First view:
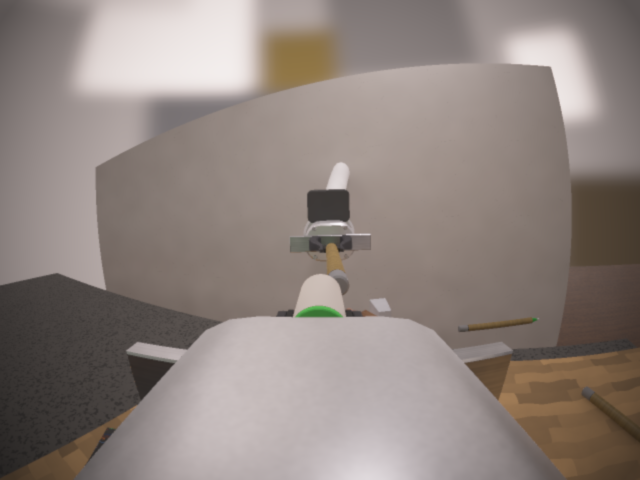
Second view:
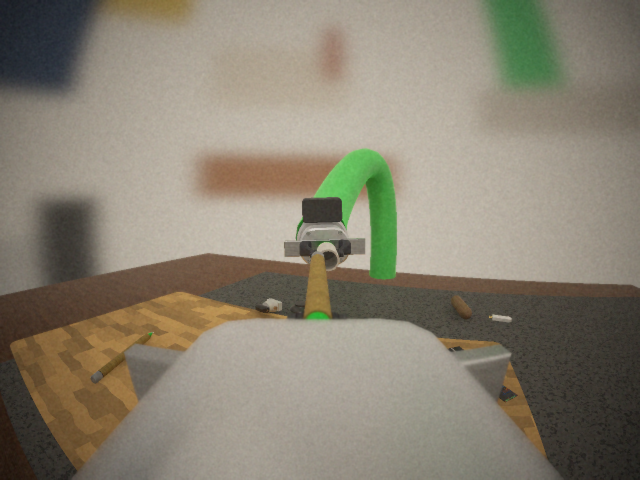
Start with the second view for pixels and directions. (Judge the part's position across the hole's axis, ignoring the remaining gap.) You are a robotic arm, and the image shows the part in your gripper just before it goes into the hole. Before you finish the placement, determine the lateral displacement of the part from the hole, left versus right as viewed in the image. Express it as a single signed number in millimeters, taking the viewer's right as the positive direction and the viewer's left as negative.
-8.3 mm
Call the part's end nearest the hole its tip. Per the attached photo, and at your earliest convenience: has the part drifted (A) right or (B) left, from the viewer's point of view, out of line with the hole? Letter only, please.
B
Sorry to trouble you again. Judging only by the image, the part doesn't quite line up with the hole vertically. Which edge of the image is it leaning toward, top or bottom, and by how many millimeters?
Top, 2.8 mm
